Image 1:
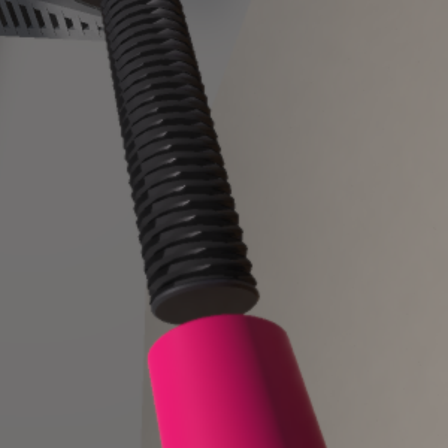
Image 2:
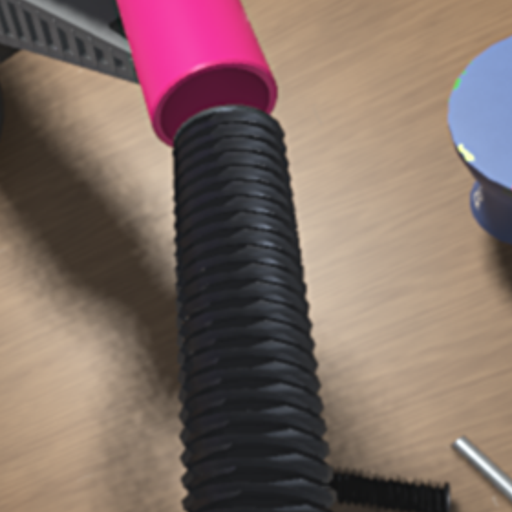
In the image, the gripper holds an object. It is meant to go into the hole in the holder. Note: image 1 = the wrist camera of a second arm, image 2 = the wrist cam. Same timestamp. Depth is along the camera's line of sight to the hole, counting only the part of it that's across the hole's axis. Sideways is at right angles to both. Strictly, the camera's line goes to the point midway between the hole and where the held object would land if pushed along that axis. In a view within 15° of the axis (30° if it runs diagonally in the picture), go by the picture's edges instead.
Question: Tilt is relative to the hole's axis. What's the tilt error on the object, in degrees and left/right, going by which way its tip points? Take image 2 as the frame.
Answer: 10.1° right
